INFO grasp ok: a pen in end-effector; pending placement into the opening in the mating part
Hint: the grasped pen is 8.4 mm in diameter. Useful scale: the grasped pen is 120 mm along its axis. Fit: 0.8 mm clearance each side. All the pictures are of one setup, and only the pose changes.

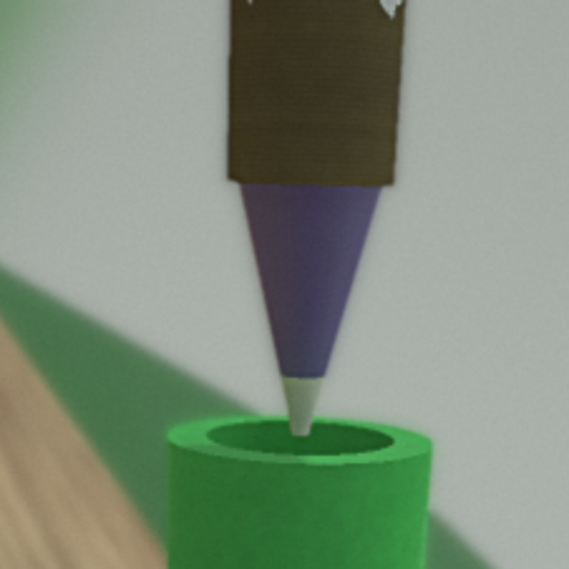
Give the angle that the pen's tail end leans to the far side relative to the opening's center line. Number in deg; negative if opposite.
0
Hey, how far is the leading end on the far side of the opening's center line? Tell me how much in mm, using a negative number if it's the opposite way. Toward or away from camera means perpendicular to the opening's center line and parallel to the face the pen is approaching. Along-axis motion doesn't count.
0.0
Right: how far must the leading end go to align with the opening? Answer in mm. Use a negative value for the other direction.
0.0

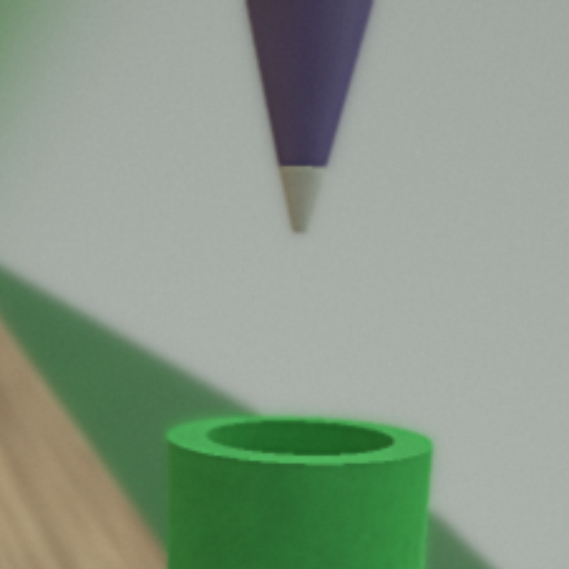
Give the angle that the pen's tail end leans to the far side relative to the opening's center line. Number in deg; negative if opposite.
0
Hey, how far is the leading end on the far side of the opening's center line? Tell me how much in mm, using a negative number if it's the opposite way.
-0.4
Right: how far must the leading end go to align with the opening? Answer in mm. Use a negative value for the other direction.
0.4
